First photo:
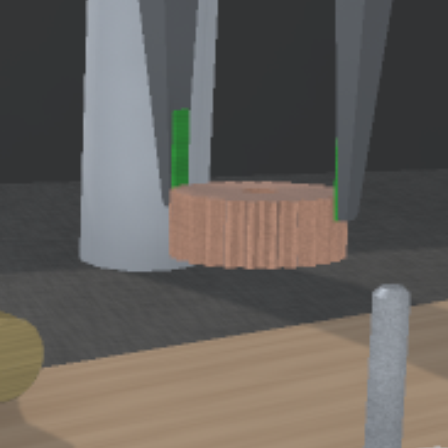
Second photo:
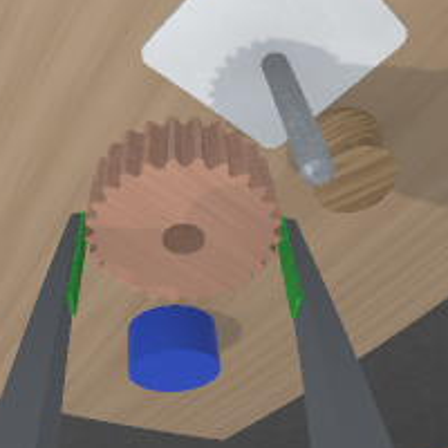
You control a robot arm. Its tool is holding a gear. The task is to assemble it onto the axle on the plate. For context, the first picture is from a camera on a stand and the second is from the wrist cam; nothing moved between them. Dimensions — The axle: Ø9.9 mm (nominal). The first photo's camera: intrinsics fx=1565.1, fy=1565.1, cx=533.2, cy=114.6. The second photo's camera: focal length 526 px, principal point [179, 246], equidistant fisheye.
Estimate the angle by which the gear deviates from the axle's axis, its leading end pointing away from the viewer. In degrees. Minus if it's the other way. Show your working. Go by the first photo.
If it were straight, the gear would be seen about 76° from end-on
It's seen about 81° from end-on
Its back end leans 81 - 76 = 5° away from the viewer, so its leading end points toward the viewer
Answer: -5
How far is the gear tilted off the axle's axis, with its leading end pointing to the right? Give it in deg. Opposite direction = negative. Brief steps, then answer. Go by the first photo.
Leading end at [258, 254]
10 mm back along its center line: [259, 217]
If it were straight, that would be at [260, 218]
The difference has a component of 0.8 px to the left
At about 3.8 px/mm, that's 0.8 / 3.8 = 0.2 mm
Its back end leans asin(0.2 / 10) = 1° that way, so its leading end points to the right
Answer: 1
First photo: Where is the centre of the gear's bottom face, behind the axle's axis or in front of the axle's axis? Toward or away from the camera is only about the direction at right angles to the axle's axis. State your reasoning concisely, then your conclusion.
The first photo: leading end at [258, 254], axle at [392, 286]
The second photo: leading end at [182, 193], axle at [320, 176]
Let g be the gap along the axis, d the offset away from the first photo's camera, and s the offset to the right in the first photo
s ≈ -35.5 mm
In the first photo it looks 6.8 mm out along the axis: 0.97 g + 0.26 d + 0.01 s = 6.8
In the second photo it looks -8.6 mm out along the axis: 0.71 g - 0.7 d + 0.04 s = -8.6
Solving: g = 3.6 mm, d = 13.9 mm
Answer: behind
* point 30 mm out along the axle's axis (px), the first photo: [398, 174]
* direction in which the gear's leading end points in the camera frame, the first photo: [-0.04, 1.00, 0.07]
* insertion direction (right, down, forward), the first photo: [-0.07, 0.99, 0.15]
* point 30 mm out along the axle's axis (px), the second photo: [350, 261]
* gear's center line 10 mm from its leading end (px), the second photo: [183, 219]
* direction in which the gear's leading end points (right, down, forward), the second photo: [-0.01, -0.71, 0.71]
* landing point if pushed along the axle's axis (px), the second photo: [181, 183]
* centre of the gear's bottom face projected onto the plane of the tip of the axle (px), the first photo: [257, 268]
